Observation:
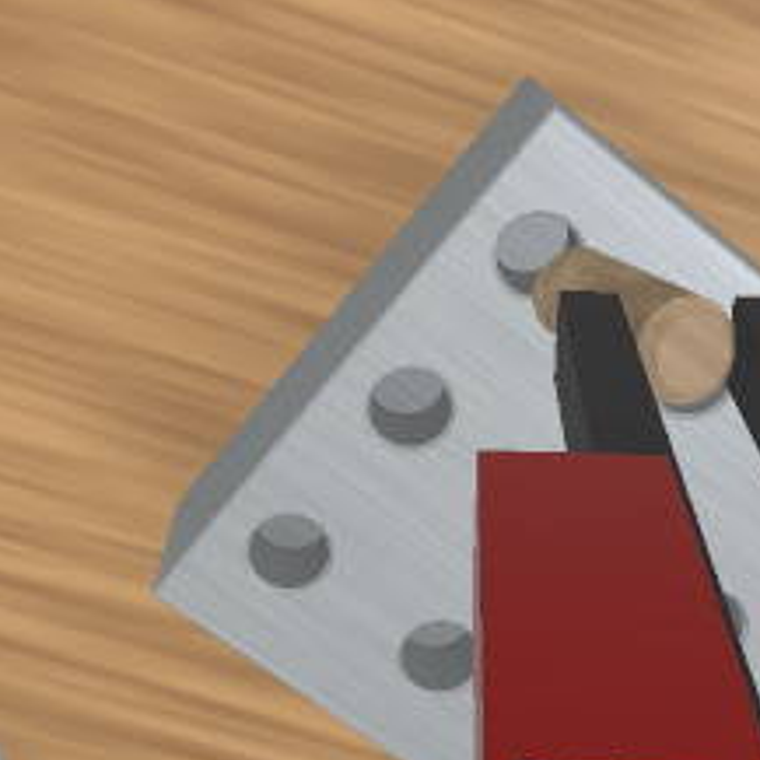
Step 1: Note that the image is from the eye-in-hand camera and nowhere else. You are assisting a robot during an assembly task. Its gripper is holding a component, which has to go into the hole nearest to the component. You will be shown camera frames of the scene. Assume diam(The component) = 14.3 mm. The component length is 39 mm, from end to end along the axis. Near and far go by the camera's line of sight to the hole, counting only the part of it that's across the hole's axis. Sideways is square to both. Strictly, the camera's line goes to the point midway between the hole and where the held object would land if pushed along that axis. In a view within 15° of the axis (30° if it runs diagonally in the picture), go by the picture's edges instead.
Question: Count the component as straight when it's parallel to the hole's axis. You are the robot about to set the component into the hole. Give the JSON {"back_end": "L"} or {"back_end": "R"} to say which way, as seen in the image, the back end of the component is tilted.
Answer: {"back_end": "R"}

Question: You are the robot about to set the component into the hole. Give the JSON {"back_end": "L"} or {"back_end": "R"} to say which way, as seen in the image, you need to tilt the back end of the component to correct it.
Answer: {"back_end": "L"}

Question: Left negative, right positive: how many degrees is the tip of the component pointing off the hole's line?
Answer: -15°

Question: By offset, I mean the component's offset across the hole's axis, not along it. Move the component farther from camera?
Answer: Yes

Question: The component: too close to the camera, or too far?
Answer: Too close

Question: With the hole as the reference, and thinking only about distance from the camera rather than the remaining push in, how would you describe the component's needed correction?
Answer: Further from the camera

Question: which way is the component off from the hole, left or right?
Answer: right
